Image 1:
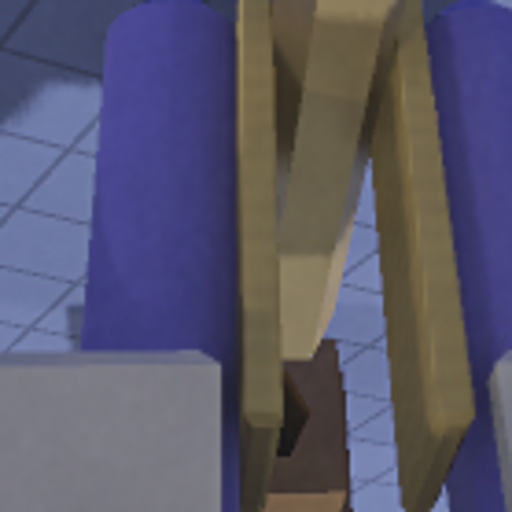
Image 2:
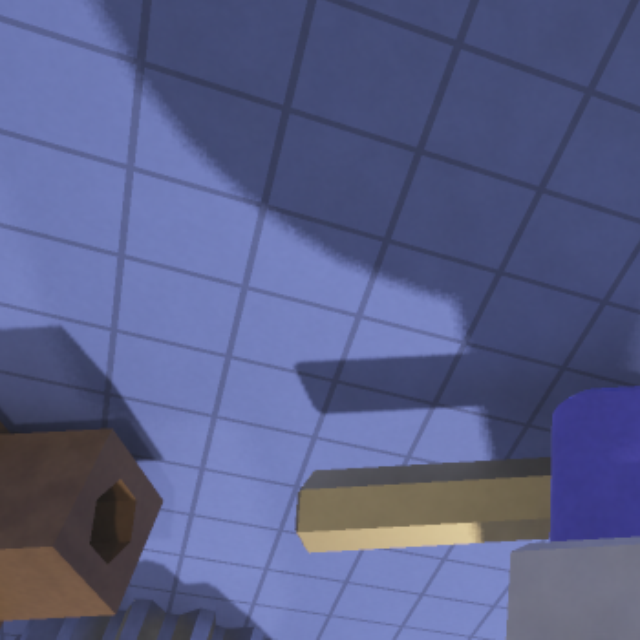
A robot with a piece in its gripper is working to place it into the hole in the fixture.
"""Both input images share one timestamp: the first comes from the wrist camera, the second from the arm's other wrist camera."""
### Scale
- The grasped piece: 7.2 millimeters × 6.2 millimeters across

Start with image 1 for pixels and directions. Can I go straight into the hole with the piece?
Yes. It's lined up and straight, so push it straight in.
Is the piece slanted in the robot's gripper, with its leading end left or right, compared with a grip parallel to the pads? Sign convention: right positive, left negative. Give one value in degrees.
0
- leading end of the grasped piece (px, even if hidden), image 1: (283, 316)
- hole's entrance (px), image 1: (265, 412)
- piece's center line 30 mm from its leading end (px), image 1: (323, 90)
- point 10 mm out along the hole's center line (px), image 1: (274, 361)
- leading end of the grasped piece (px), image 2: (306, 511)
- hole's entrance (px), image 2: (114, 521)
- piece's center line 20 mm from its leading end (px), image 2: (521, 498)
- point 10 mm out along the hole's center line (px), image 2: (221, 515)
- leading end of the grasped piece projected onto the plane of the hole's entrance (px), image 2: (114, 521)
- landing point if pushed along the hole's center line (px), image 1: (266, 412)
